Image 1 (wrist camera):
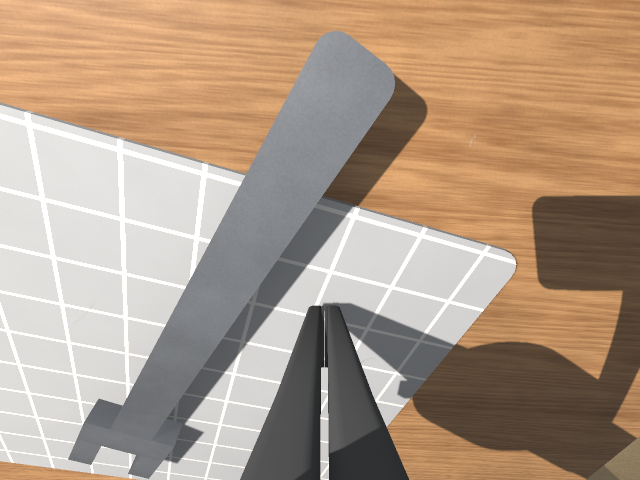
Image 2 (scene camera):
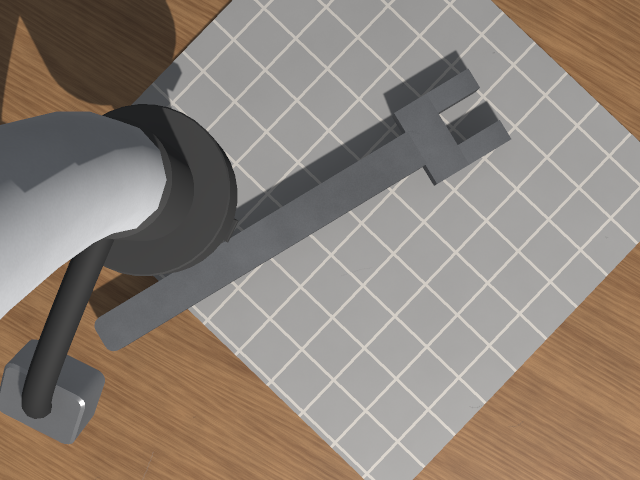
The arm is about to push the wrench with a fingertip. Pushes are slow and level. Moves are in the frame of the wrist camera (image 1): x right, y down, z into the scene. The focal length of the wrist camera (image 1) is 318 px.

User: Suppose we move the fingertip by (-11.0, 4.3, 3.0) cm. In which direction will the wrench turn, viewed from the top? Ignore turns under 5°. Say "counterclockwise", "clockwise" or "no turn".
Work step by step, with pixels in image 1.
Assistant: The push goes from (324, 308) to (122, 376).
In image 1, it goes mostly left.
The center of mass is at (176, 357).
The push's line passes through the center of mass.
Pushing left, through the center of mass, slides it with almost no turn.
Answer: no turn
